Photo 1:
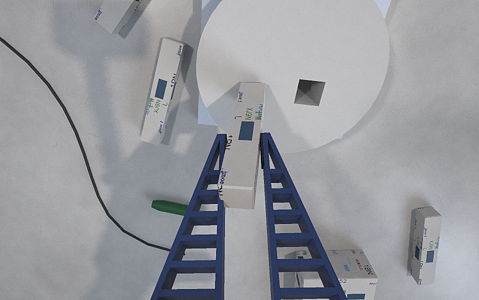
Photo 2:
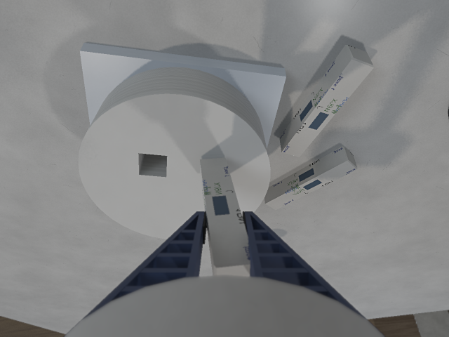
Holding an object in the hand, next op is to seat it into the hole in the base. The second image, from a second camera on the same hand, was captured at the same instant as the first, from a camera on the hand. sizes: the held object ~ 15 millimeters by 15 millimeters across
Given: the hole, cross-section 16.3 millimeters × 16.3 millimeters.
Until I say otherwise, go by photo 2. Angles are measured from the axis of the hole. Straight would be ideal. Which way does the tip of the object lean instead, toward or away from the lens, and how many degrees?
Away from the lens, 10°

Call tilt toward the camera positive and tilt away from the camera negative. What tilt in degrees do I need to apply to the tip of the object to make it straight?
+10°

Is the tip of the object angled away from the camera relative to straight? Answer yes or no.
yes

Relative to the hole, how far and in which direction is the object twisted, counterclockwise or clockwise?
It's twisted 8° counterclockwise.

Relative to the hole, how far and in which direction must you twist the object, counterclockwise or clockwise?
Twist it 8° clockwise.

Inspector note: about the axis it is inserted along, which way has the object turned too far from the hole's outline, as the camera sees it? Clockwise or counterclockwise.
counterclockwise

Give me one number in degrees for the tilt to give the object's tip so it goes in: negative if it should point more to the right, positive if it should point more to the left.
-4°

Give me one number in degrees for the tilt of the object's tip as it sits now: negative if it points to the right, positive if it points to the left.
+4°

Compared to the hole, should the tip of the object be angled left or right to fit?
Right.

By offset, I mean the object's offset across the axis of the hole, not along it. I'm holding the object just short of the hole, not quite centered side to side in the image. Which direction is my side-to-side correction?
Leftward.

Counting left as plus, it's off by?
-35 mm

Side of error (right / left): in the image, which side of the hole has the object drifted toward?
Right
